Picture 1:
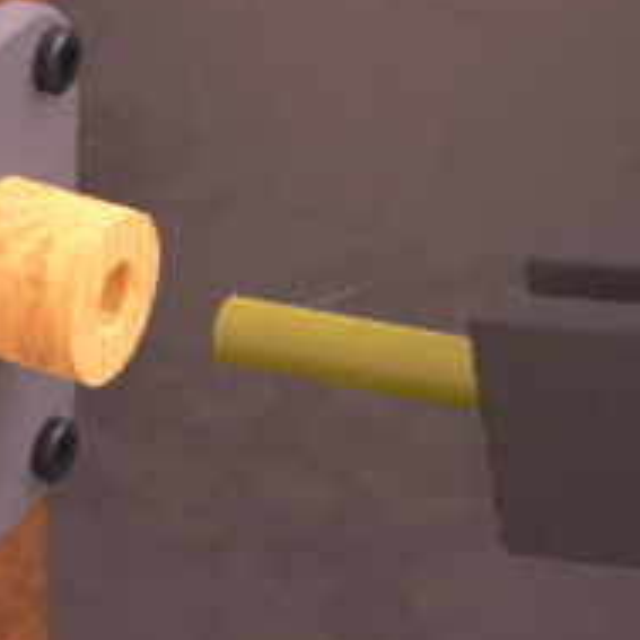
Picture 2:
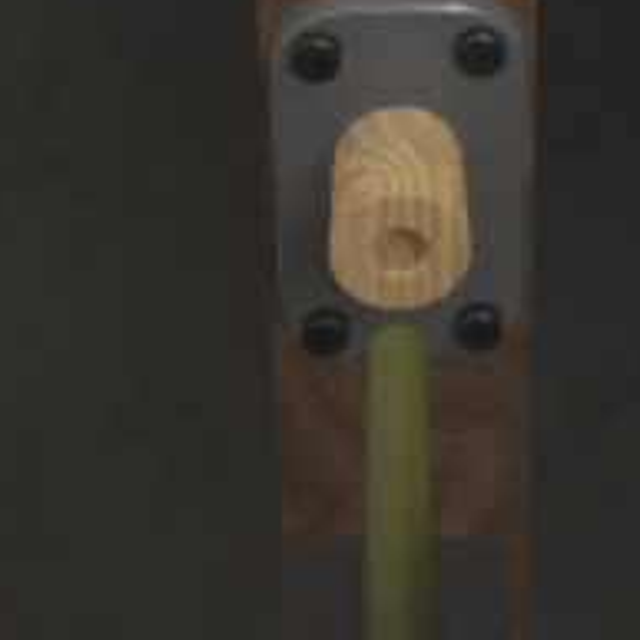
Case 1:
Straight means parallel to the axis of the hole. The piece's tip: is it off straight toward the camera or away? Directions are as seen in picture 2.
Away, by 7°.
